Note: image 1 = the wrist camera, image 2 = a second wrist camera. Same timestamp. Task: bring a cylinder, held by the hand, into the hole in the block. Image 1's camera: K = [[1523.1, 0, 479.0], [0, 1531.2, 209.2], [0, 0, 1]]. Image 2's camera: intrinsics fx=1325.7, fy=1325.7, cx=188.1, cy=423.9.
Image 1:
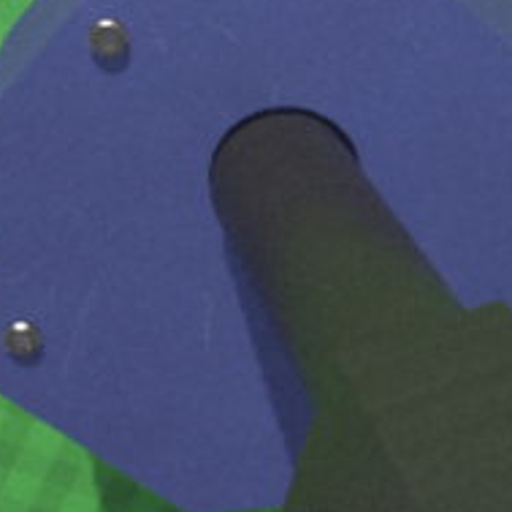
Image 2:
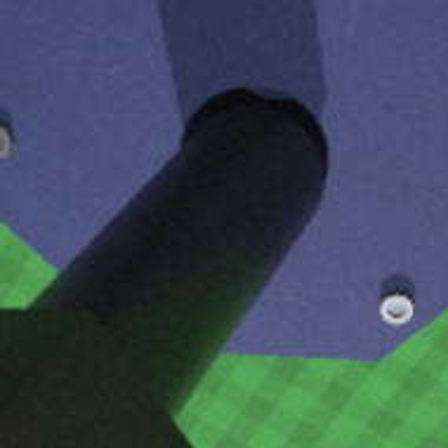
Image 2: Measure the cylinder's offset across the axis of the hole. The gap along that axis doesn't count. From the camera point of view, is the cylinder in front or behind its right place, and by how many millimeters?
Behind, 0.7 mm

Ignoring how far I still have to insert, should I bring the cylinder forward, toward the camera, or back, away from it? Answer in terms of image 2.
I should bring it forward.

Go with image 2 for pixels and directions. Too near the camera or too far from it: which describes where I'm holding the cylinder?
Too far from it.

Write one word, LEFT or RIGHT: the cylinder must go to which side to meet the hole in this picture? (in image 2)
LEFT

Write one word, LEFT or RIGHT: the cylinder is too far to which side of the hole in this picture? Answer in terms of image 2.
RIGHT

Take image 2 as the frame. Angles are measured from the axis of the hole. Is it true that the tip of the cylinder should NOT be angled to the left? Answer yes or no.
no

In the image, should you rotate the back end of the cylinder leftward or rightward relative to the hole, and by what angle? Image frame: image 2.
Rightward, 13°

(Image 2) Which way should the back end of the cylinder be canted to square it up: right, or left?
It should be canted right.
